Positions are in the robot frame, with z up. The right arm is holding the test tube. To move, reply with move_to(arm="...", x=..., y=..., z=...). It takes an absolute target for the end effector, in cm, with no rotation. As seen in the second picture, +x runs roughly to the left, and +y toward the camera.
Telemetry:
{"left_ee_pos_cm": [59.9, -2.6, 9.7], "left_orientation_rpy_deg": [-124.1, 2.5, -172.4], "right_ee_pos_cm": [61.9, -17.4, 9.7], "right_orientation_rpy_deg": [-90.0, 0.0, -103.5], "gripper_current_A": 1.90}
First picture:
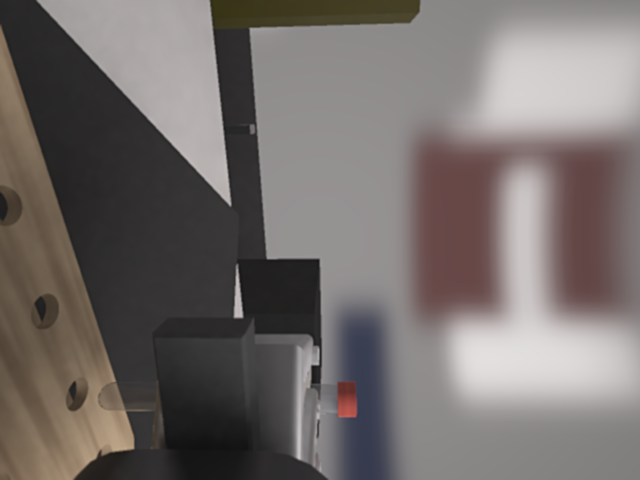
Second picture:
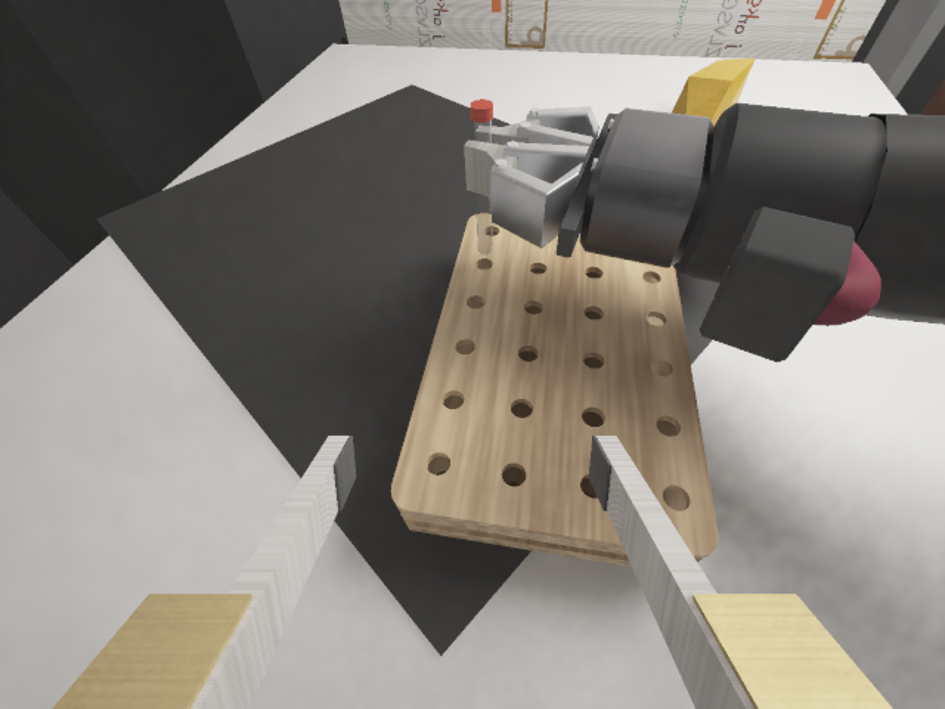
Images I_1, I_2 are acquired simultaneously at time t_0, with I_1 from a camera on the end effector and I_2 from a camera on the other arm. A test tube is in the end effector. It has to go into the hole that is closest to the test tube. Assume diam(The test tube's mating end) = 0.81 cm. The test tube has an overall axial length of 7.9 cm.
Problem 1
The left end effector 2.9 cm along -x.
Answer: move_to(arm="left", x=57.0, y=-2.6, z=9.7)
